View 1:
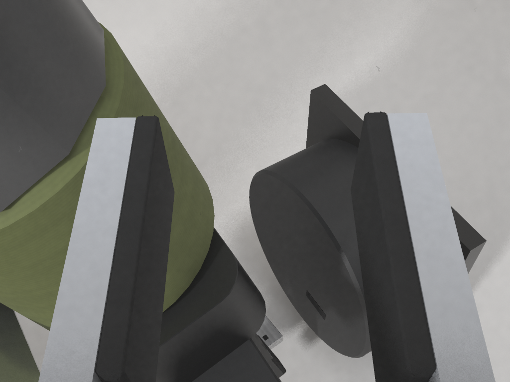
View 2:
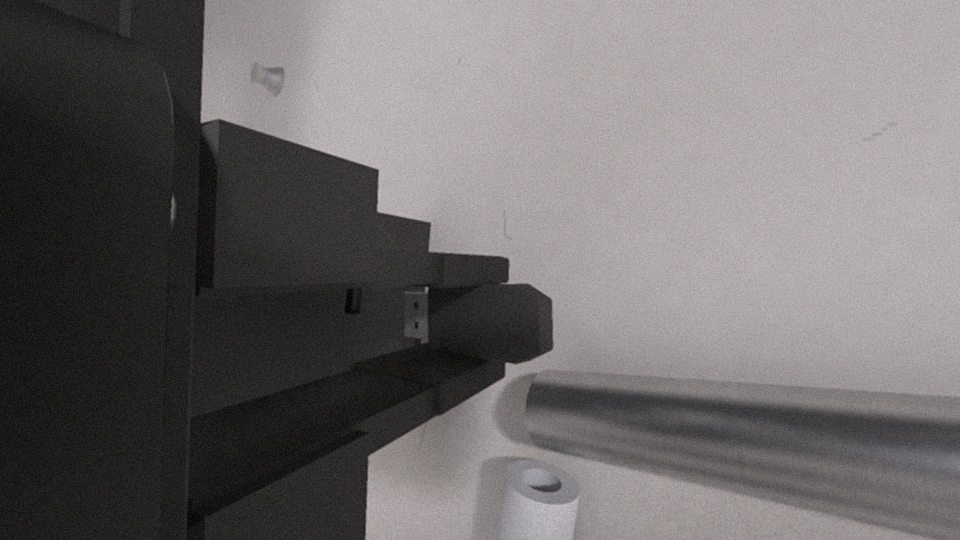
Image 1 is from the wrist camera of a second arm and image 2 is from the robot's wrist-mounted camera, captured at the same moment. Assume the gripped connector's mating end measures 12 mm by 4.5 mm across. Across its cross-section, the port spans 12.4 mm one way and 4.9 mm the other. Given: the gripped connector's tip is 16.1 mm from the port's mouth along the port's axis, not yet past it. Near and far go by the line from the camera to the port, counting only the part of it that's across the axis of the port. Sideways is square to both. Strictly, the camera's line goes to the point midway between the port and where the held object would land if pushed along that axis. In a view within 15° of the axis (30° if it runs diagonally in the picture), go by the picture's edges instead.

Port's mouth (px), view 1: (315, 305)
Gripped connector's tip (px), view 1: (273, 327)
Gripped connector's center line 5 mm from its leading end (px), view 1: (262, 334)
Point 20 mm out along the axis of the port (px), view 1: (271, 331)
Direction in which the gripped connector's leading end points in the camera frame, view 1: [0.81, -0.45, 0.37]
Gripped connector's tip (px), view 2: (410, 313)
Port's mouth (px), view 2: (354, 293)
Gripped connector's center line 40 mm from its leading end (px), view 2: (523, 323)
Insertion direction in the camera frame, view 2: [-0.73, -0.03, 0.68]
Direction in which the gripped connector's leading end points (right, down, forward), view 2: [-0.72, 0.04, 0.69]
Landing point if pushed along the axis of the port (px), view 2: (378, 307)
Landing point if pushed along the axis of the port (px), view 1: (308, 306)
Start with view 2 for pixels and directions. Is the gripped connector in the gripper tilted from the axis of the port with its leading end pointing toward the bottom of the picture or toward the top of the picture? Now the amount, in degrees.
Down, 4°
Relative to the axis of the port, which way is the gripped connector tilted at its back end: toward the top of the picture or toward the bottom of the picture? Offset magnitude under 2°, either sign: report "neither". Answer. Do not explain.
Up
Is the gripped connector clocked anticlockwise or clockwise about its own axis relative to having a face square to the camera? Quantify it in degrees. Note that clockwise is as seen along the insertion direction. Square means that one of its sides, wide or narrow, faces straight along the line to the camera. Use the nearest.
Anticlockwise, 8°
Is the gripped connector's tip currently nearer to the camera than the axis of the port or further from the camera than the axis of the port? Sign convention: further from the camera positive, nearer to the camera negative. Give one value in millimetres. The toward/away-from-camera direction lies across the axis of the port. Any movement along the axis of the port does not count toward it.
+9.2
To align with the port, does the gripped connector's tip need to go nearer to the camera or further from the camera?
Nearer
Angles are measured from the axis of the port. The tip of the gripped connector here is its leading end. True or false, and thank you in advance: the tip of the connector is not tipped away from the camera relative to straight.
False
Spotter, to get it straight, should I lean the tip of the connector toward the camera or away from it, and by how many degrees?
Toward the camera, 2°
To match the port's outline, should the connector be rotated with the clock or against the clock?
with
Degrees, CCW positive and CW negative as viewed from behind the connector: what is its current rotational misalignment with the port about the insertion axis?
3°
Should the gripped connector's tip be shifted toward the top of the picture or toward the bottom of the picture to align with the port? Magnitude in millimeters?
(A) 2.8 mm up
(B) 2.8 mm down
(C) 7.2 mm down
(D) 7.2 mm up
A
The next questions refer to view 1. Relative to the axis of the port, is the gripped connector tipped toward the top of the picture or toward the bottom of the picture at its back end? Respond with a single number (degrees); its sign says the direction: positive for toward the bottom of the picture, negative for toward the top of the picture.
+3
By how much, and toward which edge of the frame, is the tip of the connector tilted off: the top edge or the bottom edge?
3° toward the top edge
